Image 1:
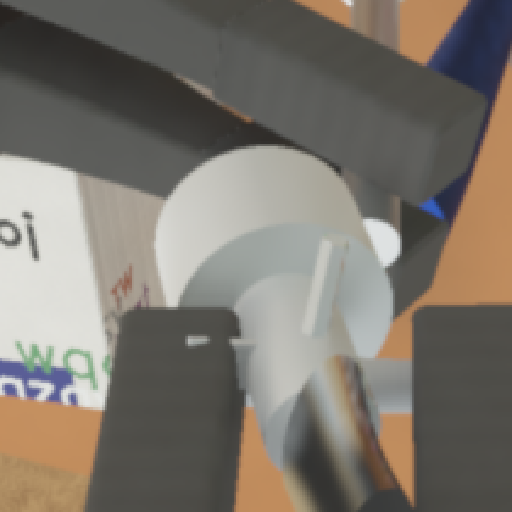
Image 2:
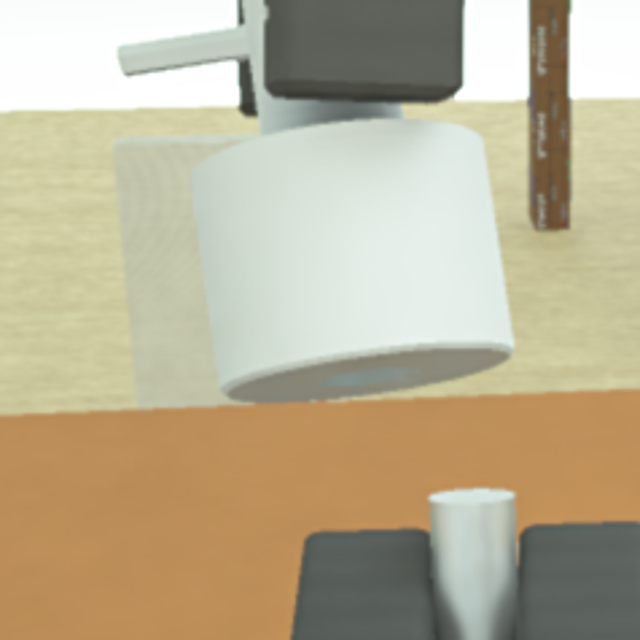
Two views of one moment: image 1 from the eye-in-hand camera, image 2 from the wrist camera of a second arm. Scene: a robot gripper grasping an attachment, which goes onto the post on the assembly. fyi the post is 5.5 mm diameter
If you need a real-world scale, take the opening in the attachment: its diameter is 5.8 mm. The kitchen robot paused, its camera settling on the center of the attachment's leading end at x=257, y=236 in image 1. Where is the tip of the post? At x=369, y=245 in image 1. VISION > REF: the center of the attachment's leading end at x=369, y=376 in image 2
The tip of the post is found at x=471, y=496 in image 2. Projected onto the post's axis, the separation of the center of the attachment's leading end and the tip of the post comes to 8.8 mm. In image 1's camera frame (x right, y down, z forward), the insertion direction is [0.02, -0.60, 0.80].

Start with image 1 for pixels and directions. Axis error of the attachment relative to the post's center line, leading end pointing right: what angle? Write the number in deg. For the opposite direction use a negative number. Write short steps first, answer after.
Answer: Leading end at x=257, y=236
30 mm back along its center line: x=332, y=461
If it were straight, that would be at x=227, y=491
The difference has a component of 103.1 px right
At about 14.81 px/mm, that's 103.1 / 14.81 = 7.0 mm
Its rear end leans asin(7.0 / 30) = 13° that way, so its leading end points left
Answer: -13

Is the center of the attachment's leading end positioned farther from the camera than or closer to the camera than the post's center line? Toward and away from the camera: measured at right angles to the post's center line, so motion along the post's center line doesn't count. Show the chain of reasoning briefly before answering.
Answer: Image 1: leading end at x=257, y=236, post at x=369, y=245
Image 2: leading end at x=369, y=376, post at x=471, y=496
Let g be the gap along the axis, d the offset away from image 1's camera, and s the offset to the right in image 1
s ≈ -9.6 mm
In image 1 it looks -0.5 mm out along the axis: 0.58 g + 0.81 d + 0.05 s = -0.5
In image 2 it looks 7.1 mm out along the axis: 0.99 g + 0.01 d + 0.16 s = 7.1
Solving: g = 8.8 mm, d = -6.3 mm
Answer: Closer

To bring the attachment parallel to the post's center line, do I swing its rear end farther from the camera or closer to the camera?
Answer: Farther
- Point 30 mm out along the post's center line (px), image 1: x=363, y=479
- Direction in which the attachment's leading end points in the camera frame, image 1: [-0.22, -0.52, 0.82]
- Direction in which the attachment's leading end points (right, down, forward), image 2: [0.15, 0.99, -0.06]
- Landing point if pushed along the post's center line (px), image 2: x=377, y=528
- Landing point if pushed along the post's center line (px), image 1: x=264, y=177

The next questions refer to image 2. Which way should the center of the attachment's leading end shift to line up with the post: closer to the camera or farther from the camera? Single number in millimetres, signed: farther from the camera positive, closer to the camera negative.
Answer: 10.0
